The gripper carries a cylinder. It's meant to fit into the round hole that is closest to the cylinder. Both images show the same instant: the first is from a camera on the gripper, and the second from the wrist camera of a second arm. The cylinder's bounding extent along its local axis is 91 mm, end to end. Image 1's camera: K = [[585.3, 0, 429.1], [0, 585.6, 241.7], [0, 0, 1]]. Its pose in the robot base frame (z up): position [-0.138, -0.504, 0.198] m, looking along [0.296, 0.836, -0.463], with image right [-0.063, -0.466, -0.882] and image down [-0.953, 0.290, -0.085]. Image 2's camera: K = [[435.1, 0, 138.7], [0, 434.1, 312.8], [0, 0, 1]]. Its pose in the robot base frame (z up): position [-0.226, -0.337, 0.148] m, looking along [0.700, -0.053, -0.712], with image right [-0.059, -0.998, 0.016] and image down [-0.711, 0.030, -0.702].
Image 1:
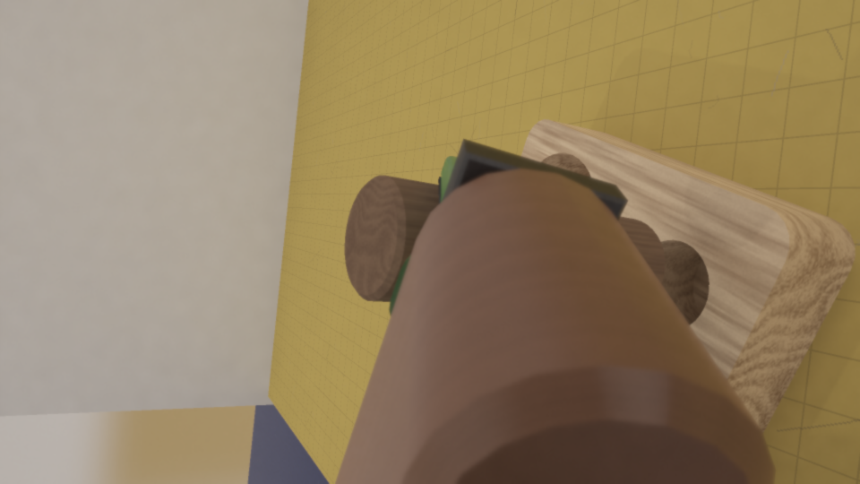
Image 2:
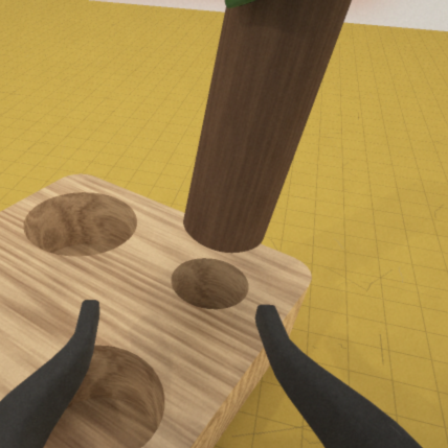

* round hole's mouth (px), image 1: (668, 285)
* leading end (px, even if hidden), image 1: (626, 265)
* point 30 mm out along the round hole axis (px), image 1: (602, 280)
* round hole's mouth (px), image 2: (209, 282)
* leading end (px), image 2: (222, 229)
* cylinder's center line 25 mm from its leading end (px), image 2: (240, 166)
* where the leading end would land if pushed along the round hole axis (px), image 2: (214, 274)
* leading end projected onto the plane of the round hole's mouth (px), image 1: (673, 269)
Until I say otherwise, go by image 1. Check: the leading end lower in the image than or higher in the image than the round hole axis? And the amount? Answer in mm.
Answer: 5 mm higher
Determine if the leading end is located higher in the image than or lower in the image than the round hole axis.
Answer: higher
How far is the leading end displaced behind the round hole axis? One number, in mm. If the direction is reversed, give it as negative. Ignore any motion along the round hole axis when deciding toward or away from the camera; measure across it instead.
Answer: -1
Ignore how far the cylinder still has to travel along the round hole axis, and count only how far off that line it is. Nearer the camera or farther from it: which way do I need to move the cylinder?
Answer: Farther from it.
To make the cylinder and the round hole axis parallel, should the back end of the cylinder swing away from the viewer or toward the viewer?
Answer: away
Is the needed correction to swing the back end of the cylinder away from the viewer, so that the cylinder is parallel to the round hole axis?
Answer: yes
